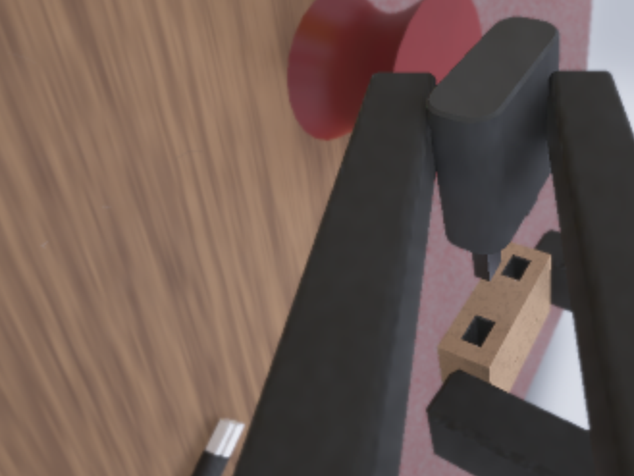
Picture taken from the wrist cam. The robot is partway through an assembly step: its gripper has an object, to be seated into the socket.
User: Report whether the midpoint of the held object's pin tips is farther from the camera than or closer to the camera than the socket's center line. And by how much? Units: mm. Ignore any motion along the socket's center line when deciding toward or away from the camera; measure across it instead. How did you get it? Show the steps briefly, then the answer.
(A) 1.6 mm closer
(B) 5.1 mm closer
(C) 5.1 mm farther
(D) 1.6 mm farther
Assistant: Tip at (507, 237), socket at (498, 297)
Gap along the axis ≈ 16.0 mm
Pushed straight in, it lands at (509, 281)
Its miss has a component of 15.4 px farther from the camera
Scale that way ≈ 3.04 px/mm
Offset = 15.4 / 3.04 = 5.1 mm
=> C

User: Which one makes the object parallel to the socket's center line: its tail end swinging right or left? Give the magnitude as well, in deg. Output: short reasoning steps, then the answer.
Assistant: Tip at (507, 237)
50 mm back along its center line: (497, 67)
If it were straight, that would be at (502, 59)
The difference has a component of 5.3 px left
At about 5.0 px/mm, that's 5.3 / 5.0 = 1.1 mm
Its tail end leans asin(1.1 / 50) = 1° that way, so its tip points right
=> right, 1 deg

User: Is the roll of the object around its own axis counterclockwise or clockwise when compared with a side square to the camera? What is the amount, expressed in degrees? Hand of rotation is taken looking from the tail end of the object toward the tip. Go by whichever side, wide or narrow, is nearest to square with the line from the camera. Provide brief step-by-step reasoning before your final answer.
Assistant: Across its tip, its midline runs from (500, 235) to (515, 239)
Square to the camera, that would run from (499, 237) to (515, 236)
So it's rolled about 27° clockwise
=> clockwise, 27 deg

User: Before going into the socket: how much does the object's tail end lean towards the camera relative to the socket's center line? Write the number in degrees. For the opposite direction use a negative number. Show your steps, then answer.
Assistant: If it were straight, the object would be seen about 45° from end-on
It's seen about 41° from end-on
Its tail end leans 45 - 41 = 4° closer to the camera, so its tip points farther from the camera
=> 4

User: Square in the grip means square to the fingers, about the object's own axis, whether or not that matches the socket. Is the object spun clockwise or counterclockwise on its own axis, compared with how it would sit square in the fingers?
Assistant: clockwise

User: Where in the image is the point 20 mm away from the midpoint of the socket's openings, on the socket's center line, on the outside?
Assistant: (495, 241)

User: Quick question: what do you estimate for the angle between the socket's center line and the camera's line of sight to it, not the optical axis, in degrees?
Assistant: 40 deg

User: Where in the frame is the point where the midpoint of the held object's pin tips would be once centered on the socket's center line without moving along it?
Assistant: (496, 253)
